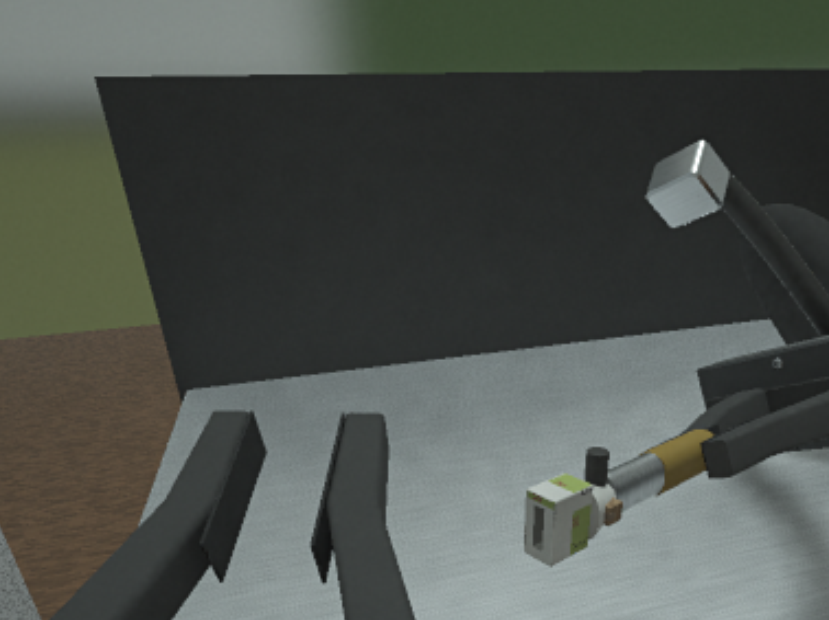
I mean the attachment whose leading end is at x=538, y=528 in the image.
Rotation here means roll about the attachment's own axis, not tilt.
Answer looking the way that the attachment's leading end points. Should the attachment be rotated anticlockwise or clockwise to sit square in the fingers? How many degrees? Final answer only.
Clockwise, 24 deg
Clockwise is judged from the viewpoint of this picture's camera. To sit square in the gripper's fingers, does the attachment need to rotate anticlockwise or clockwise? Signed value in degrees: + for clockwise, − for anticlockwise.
-24
